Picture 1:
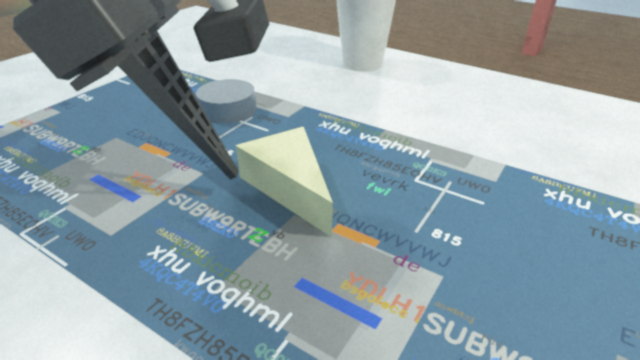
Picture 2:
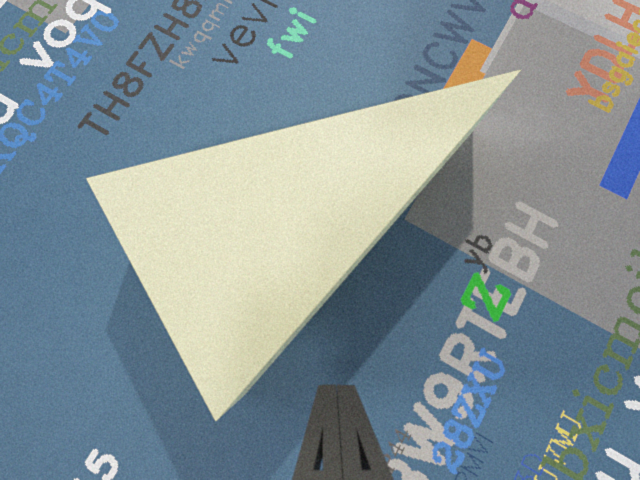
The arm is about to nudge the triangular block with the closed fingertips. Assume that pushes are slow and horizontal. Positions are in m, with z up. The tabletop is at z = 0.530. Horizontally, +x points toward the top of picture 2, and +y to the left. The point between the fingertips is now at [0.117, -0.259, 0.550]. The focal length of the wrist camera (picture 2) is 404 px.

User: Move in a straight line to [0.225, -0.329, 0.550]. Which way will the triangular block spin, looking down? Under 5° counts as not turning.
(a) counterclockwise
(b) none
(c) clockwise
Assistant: b
